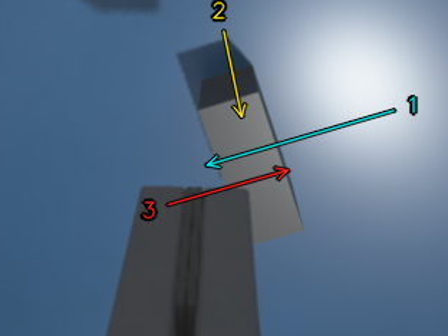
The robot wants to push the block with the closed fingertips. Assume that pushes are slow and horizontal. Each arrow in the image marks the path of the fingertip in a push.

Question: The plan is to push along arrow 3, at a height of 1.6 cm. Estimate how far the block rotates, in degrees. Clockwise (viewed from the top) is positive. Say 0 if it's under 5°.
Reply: -56
